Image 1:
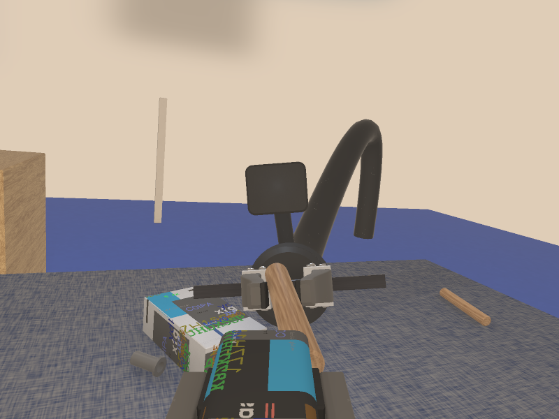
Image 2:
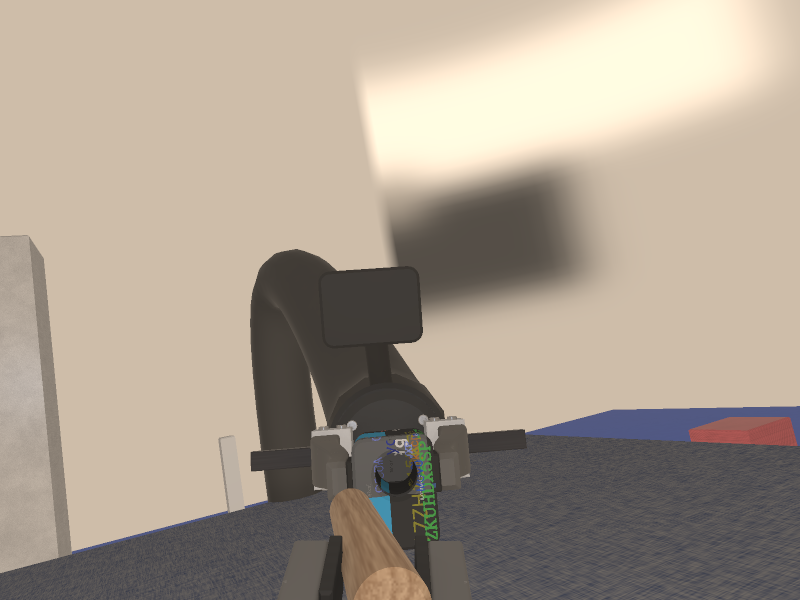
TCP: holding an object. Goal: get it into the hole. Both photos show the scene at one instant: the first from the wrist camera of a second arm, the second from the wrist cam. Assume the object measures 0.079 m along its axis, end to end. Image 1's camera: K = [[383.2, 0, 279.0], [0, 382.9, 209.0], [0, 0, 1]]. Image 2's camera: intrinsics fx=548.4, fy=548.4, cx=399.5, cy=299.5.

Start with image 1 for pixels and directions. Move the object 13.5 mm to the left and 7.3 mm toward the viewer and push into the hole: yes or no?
No. Swing the object's tail end 7.6° to the right, pivoting on its tip. Then make that move, and slide it straight in.
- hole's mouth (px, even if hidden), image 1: (262, 364)
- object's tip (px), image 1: (307, 367)
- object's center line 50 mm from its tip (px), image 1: (284, 297)
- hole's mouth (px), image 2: (396, 475)
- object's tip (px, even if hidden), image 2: (350, 509)
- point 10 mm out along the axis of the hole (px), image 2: (397, 480)
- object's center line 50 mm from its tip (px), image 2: (370, 558)
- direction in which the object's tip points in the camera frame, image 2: [-0.16, 0.18, 0.97]
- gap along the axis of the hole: 8.3 mm
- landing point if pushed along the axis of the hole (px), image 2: (352, 503)
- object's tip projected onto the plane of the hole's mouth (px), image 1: (309, 385)
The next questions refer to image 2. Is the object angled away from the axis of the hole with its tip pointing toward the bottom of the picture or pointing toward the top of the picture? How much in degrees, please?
down, 0.8°
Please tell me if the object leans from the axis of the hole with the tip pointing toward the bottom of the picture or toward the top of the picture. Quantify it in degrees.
down, 0.8°
